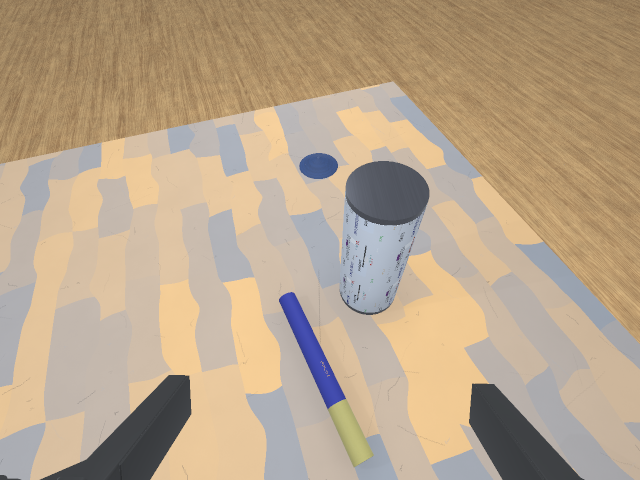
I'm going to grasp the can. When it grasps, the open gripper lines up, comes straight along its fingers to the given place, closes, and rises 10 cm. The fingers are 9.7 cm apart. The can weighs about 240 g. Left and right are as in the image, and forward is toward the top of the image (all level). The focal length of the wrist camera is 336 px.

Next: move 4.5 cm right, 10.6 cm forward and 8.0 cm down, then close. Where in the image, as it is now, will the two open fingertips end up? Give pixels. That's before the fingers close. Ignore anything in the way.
(321, 262) and (456, 265)

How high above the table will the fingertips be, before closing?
8.0 cm

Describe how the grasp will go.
It slips out as the fingers close.

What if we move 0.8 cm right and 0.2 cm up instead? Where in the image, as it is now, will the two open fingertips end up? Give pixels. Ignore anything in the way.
(211, 393) and (495, 402)

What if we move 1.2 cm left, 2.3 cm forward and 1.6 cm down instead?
(186, 345) and (413, 351)

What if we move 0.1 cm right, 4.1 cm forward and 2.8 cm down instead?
(231, 317) and (430, 322)
